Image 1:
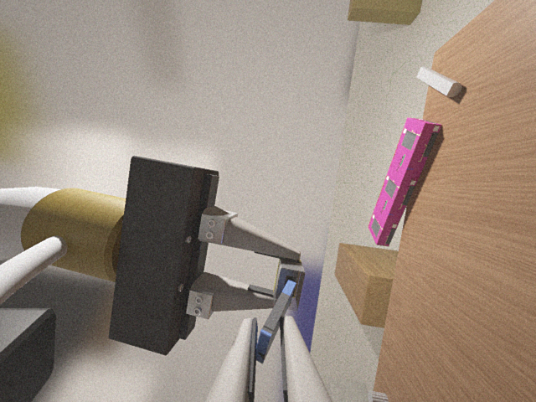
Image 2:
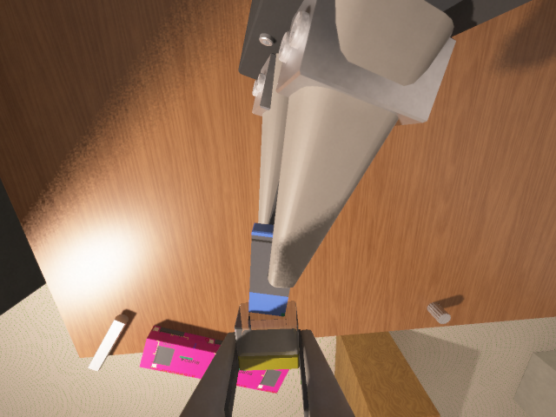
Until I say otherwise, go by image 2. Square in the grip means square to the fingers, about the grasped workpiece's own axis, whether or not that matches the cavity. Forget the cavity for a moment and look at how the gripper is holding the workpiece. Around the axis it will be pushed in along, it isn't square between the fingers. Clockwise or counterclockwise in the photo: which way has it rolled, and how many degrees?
clockwise, 19 degrees
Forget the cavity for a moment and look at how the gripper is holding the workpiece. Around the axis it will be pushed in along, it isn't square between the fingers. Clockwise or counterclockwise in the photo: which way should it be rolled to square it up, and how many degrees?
counterclockwise, 19 degrees
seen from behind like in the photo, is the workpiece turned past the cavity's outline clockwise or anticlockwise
clockwise
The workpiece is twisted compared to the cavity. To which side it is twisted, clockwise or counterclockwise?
Clockwise
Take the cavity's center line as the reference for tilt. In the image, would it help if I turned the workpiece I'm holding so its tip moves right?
Yes
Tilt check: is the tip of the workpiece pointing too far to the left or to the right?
left
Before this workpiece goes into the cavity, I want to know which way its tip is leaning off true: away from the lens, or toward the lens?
Away from the lens
